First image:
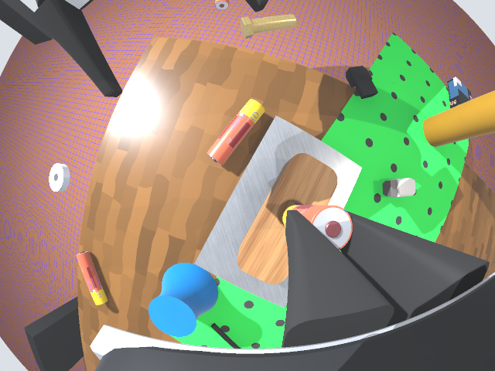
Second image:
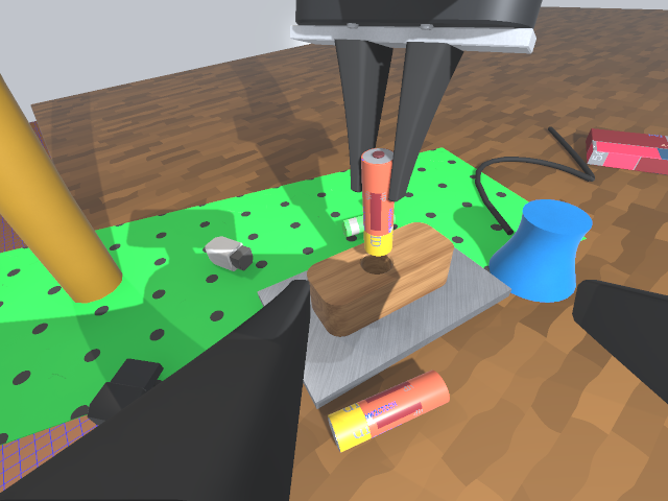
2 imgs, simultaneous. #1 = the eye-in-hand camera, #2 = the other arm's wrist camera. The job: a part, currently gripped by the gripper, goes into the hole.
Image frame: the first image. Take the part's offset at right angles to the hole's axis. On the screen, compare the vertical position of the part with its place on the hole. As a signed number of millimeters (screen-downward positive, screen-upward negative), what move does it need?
-2 mm
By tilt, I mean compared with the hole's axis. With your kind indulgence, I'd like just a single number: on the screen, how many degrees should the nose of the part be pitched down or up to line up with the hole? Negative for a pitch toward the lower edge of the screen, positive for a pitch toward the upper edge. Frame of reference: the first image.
+3°
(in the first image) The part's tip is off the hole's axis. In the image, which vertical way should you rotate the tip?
Up
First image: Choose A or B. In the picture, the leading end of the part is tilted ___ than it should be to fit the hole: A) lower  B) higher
A
